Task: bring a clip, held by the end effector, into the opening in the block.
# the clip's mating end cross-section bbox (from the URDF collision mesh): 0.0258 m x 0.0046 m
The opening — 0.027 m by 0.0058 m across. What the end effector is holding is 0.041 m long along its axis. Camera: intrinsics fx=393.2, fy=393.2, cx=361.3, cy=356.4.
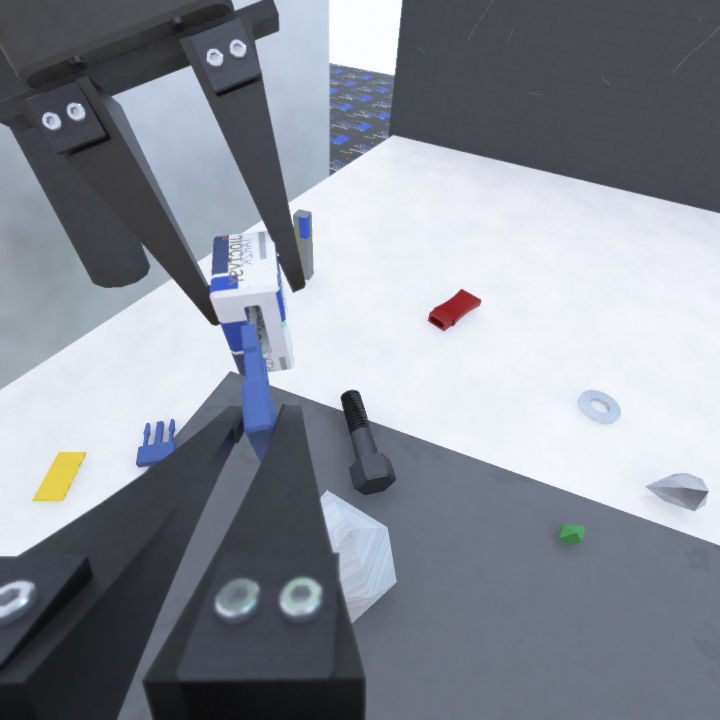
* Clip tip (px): (254, 345)
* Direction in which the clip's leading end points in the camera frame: [-0.24, -0.79, 0.56]
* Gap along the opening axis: 8.0 mm
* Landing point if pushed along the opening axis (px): (253, 329)
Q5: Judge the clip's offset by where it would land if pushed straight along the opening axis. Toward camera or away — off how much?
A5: 1.2 mm toward the camera.
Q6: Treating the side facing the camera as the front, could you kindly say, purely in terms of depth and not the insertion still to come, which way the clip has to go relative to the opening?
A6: Toward the back
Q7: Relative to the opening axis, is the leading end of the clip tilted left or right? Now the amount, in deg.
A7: Left, 3°
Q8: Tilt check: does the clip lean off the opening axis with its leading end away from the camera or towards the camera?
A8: Towards
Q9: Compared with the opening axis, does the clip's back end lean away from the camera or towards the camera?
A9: Away
